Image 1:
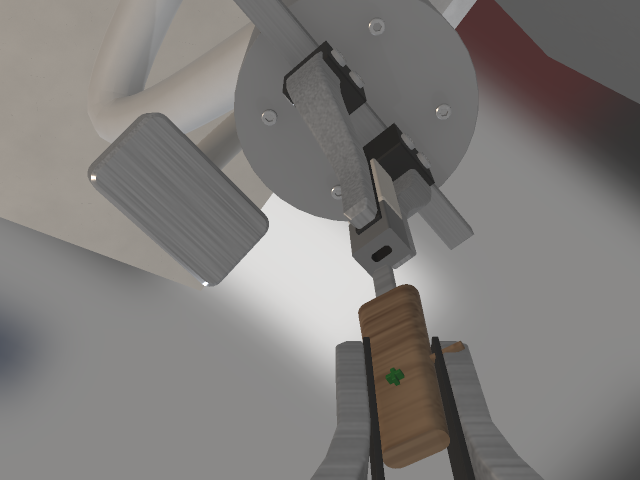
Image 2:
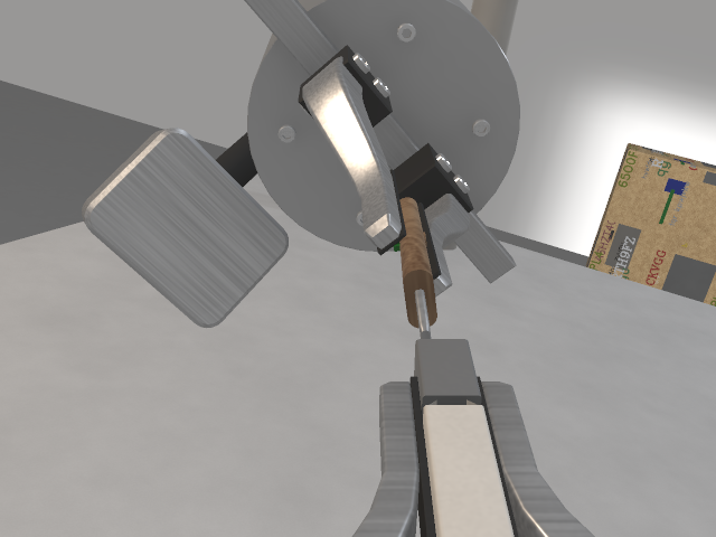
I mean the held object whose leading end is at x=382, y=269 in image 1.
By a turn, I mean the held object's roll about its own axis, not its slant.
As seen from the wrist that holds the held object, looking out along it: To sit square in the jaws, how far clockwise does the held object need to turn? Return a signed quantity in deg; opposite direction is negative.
32
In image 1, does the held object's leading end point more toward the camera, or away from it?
Away
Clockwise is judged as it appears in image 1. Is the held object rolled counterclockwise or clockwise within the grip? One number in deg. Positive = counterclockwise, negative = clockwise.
32
